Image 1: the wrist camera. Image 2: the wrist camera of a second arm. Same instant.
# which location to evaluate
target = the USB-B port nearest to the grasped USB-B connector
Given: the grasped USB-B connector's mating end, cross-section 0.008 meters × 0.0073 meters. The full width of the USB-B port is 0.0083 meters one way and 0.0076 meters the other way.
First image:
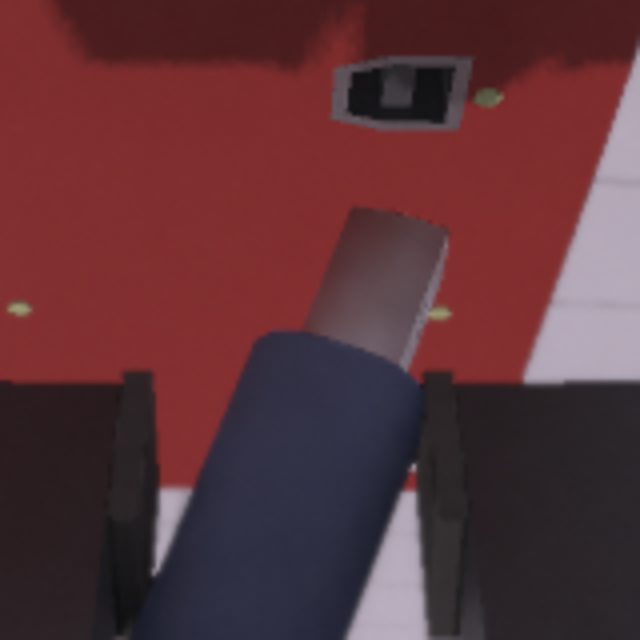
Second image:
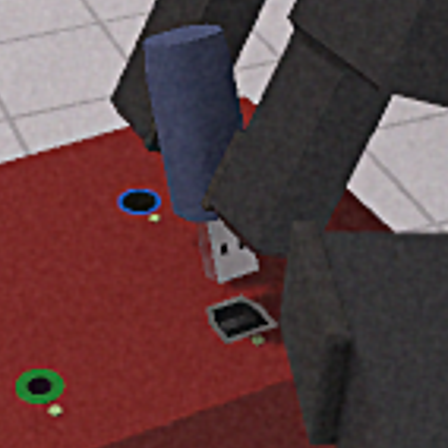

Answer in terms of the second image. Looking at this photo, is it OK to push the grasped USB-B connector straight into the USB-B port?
Not yet. Tilt the grasped USB-B connector's back end 11° right and 18° towards the camera, pivoting on its leading end. Move the grasped USB-B connector 1.7 mm right and 0.7 mm away from the camera. Then slide it straight in.
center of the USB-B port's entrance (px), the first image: (399,93)
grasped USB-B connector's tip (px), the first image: (398,236)
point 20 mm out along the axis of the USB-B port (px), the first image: (407,341)
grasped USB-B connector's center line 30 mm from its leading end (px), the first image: (250,614)
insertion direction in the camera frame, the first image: [0.00, -0.84, 0.54]
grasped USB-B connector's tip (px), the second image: (228,272)
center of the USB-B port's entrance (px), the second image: (237,318)
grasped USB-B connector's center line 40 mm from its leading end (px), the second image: (186,53)
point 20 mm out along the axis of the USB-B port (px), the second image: (238,228)
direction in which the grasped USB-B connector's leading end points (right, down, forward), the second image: [0.20, 0.97, 0.13]
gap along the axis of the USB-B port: 10.9 mm
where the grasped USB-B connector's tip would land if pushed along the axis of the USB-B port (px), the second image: (228,320)
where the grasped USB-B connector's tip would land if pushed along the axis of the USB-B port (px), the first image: (394,106)
